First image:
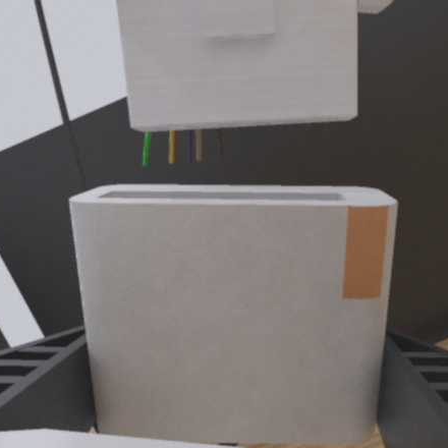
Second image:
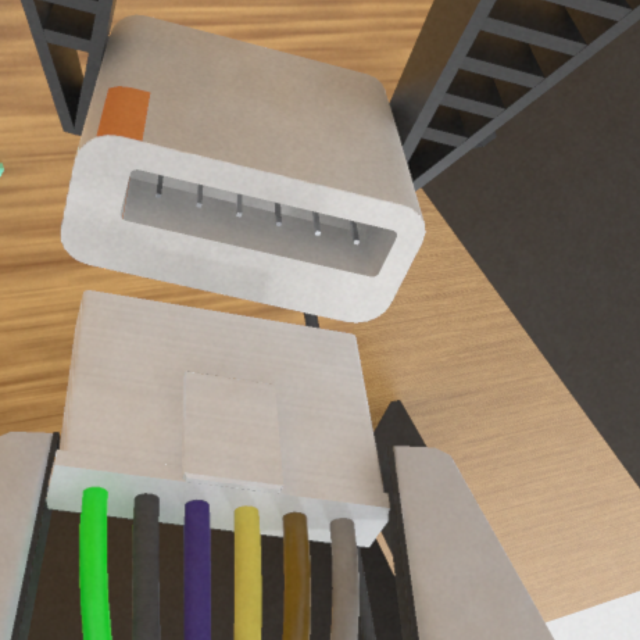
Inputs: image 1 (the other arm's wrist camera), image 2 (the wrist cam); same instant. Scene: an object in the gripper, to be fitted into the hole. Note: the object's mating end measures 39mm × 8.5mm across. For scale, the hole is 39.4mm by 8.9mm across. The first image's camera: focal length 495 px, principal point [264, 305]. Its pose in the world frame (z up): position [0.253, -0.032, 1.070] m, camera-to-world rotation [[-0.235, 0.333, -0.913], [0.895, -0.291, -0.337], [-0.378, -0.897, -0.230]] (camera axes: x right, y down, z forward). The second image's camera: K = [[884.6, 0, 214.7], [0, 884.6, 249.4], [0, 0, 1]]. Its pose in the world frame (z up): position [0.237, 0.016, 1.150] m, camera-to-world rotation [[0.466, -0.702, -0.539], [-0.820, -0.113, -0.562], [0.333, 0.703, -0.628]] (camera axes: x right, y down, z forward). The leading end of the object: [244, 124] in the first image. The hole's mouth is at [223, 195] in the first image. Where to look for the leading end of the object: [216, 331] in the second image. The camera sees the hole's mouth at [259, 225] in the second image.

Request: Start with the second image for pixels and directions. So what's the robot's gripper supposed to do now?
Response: Swing the object's rear end 2° left and 5° toward the camera, pivoting on its leading end. Move the object 0.006 m right and 0.011 m toward the camera. Then guide it straight in.
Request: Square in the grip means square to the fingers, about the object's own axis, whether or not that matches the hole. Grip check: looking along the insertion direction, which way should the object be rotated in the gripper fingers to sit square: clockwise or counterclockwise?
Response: Counterclockwise
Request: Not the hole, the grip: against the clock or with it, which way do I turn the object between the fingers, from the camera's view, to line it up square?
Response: against
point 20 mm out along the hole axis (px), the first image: [220, 59]
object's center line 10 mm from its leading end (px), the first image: [241, 63]
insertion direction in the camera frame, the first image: [-0.01, 0.94, 0.34]
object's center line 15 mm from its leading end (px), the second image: [219, 417]
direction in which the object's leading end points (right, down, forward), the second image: [-0.02, -0.67, 0.74]
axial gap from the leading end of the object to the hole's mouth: 0.011 m
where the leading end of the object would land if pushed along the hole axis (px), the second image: [218, 282]
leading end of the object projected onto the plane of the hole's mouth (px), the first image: [245, 187]
